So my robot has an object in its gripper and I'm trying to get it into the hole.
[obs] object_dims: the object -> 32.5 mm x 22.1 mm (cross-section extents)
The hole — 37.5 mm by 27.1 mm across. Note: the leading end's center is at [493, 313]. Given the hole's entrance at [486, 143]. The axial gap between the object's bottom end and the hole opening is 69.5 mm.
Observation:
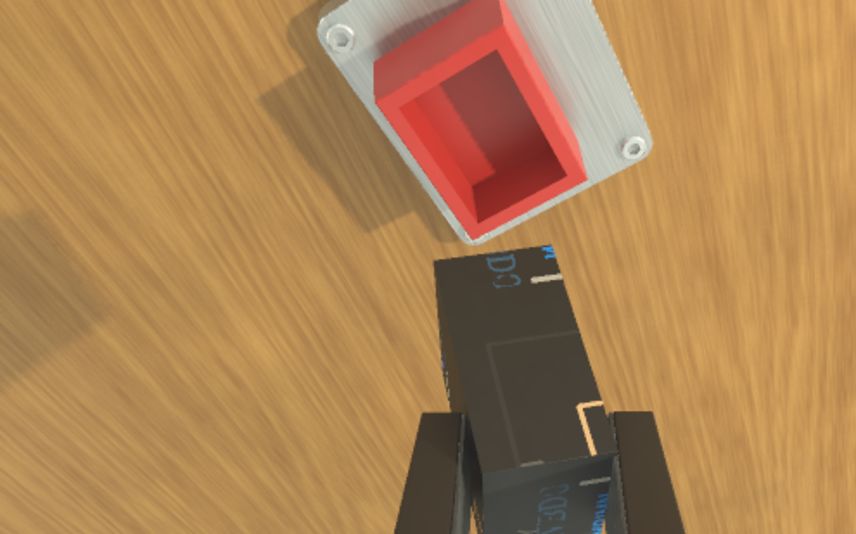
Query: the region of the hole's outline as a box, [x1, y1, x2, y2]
[398, 48, 567, 223]
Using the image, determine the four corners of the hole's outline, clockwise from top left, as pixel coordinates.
[398, 107], [496, 48], [567, 176], [477, 223]
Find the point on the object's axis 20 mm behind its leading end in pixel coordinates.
[514, 392]
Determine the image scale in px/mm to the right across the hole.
4.0
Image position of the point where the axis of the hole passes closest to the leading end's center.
[513, 327]
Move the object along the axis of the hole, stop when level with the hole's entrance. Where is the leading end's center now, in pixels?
[470, 129]
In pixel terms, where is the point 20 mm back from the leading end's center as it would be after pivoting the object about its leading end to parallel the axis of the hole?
[502, 384]
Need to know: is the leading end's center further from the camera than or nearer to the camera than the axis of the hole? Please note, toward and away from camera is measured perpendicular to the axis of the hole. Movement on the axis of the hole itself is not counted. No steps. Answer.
Nearer
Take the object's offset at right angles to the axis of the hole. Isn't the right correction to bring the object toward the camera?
No
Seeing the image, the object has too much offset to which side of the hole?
The left
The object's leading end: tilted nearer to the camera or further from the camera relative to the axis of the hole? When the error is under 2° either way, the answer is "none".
Nearer
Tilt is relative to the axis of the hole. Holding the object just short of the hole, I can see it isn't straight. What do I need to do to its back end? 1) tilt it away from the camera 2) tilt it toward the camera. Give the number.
2
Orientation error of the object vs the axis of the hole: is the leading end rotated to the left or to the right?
Left
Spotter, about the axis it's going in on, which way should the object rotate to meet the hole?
Counterclockwise
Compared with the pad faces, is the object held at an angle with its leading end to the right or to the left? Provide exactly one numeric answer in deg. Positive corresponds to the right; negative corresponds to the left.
-12
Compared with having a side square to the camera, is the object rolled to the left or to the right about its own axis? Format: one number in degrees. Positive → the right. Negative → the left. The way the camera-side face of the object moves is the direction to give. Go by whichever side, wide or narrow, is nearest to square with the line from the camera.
10
